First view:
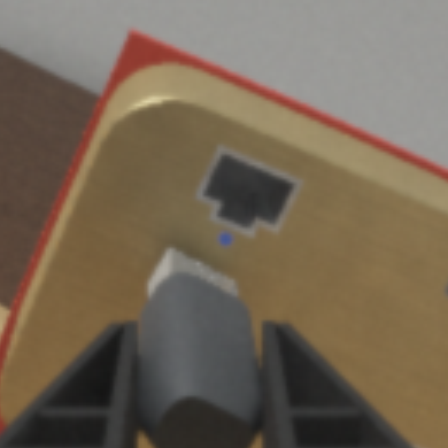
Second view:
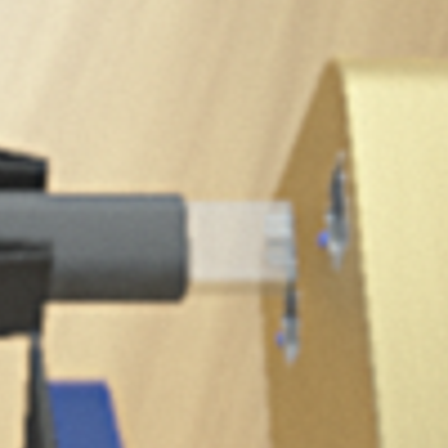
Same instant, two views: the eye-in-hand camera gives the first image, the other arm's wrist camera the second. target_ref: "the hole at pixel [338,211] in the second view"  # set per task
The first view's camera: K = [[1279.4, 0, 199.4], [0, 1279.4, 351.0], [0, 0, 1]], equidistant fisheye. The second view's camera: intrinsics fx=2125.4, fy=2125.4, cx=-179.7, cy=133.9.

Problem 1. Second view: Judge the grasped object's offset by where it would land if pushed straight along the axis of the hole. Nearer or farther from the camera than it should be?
farther
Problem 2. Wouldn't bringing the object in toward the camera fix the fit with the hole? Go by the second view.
Yes
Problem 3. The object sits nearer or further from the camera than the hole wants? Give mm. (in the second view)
Further, 15.4 mm.
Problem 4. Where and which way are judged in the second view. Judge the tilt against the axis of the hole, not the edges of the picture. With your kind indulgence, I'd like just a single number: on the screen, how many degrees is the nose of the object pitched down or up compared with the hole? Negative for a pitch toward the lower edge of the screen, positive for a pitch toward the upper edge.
+2°
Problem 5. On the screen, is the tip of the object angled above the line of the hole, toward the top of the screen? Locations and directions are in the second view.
Yes
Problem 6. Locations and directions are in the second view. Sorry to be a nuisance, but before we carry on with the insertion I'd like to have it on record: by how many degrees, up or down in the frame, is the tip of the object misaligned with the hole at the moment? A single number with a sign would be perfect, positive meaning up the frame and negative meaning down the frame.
+2°
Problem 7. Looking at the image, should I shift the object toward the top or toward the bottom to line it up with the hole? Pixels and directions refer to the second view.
Shift it toward the top of the image.
